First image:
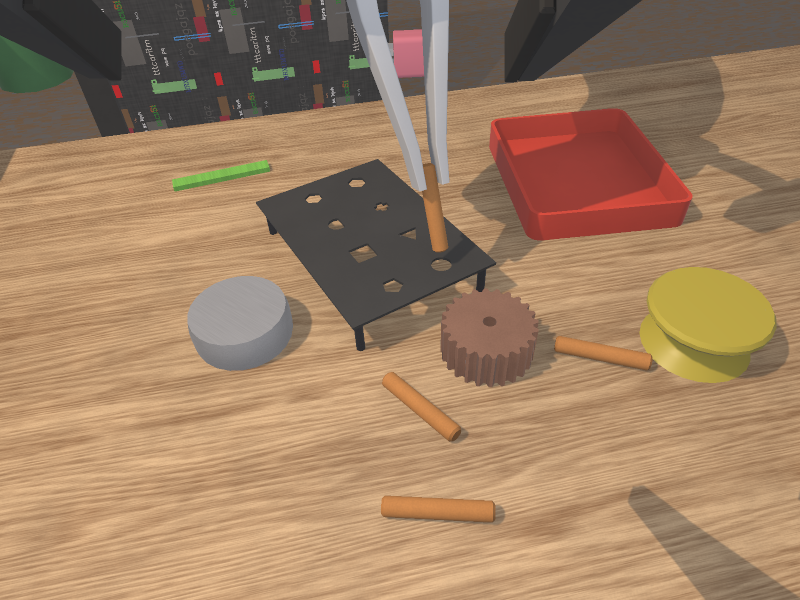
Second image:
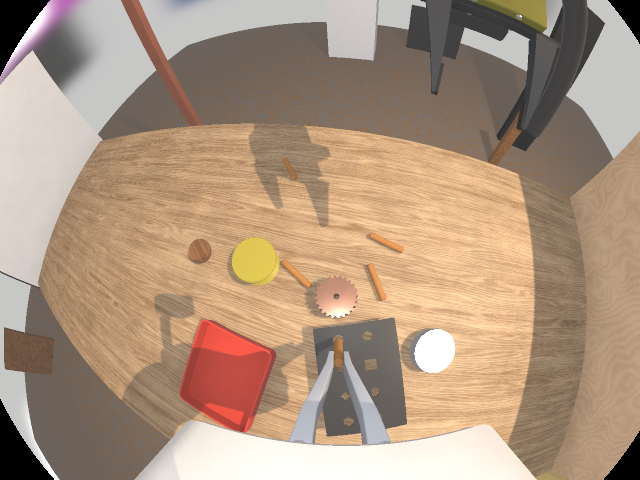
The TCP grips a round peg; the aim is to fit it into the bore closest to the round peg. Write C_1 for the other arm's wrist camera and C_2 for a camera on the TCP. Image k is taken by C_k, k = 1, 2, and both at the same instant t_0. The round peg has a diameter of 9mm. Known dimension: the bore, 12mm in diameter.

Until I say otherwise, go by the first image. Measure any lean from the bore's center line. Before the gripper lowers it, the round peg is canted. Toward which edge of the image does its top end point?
Left
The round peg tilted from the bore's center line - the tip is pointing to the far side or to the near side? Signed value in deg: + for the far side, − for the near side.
-17
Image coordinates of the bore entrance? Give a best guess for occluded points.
(441, 264)
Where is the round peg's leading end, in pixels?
(440, 250)
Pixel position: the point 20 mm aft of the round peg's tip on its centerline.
(434, 216)
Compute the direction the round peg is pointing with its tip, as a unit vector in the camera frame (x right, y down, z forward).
[0.20, 0.87, 0.44]
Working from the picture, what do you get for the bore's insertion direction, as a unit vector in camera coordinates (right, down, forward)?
[0.04, 0.71, 0.71]
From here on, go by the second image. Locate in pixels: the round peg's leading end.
(338, 341)
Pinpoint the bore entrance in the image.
(338, 340)
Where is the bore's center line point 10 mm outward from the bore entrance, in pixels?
(338, 340)
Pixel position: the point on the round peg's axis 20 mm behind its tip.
(338, 349)
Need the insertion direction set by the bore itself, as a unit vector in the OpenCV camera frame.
[0.05, 0.38, 0.93]
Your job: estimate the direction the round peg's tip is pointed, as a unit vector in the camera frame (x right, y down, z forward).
[0.03, 0.04, 1.00]
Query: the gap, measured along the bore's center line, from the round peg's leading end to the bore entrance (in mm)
9.4
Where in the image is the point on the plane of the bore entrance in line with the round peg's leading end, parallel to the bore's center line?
(338, 341)
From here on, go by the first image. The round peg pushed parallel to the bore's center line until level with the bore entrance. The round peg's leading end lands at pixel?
(440, 262)
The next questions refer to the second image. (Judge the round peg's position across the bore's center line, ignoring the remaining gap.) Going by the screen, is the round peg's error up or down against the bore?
The error is down on the screen.
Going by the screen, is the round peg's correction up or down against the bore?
The correction is up on the screen.
